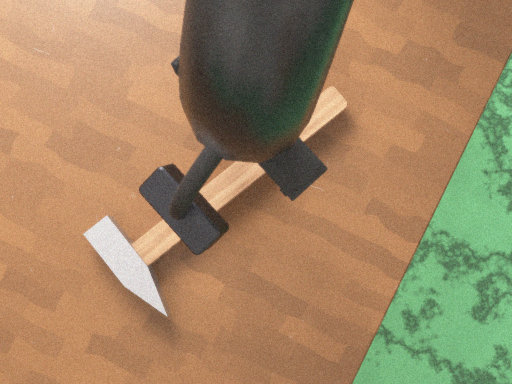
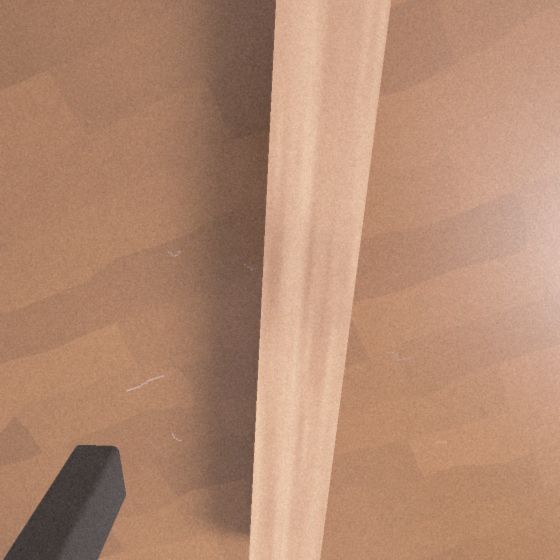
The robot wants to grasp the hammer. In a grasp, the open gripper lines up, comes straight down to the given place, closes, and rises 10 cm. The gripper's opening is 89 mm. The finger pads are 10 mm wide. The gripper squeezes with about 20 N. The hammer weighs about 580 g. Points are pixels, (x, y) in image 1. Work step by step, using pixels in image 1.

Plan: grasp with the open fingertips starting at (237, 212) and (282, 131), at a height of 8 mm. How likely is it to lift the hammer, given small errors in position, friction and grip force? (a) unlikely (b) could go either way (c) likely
Way in: a finger hits the hammer at (289, 131).
Answer: a
